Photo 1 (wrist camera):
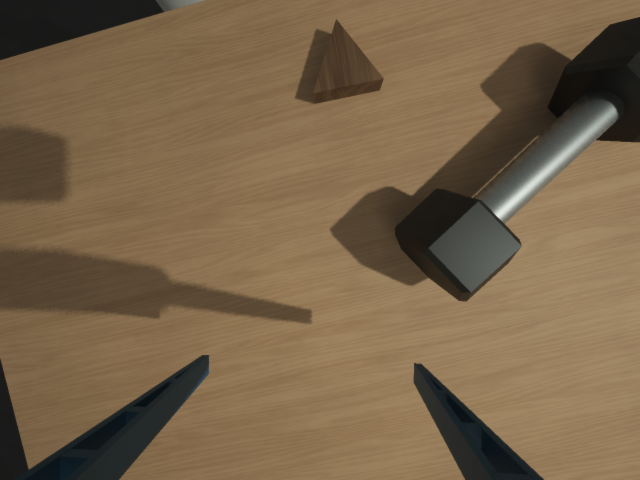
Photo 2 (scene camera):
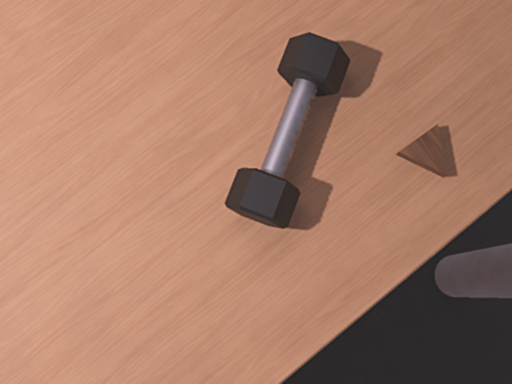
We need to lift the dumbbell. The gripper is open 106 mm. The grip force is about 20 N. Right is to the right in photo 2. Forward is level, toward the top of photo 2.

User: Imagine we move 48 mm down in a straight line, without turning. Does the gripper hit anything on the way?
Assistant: No.
